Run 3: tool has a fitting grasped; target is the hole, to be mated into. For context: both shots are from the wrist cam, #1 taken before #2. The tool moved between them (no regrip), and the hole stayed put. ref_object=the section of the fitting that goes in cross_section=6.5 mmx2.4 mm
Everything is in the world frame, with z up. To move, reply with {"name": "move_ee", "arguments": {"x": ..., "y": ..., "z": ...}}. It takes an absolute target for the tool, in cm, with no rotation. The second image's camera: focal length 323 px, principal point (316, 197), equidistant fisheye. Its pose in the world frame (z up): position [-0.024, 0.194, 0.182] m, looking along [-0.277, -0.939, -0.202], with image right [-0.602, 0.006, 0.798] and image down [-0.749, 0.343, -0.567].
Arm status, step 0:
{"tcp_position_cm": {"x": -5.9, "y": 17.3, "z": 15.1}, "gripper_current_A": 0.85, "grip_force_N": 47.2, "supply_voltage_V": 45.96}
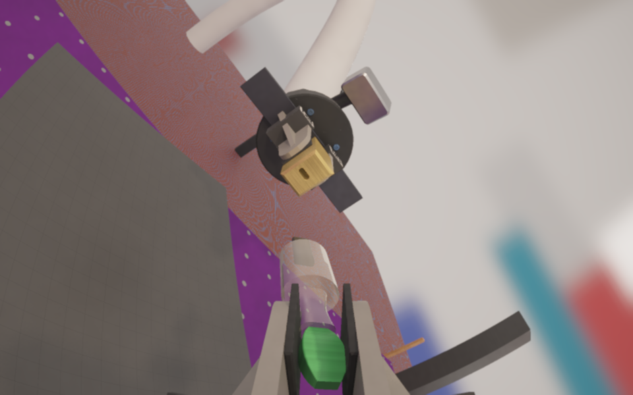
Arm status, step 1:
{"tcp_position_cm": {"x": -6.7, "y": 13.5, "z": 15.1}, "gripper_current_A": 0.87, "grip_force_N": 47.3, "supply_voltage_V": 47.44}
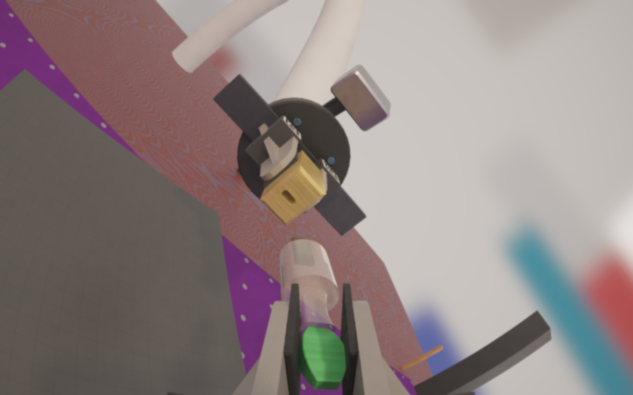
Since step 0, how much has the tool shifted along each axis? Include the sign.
{"x": -0.8, "y": -3.8, "z": 0.0}

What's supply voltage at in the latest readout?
47.44 V

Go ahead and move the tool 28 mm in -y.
{"name": "move_ee", "arguments": {"x": -6.7, "y": 10.7, "z": 15.1}}
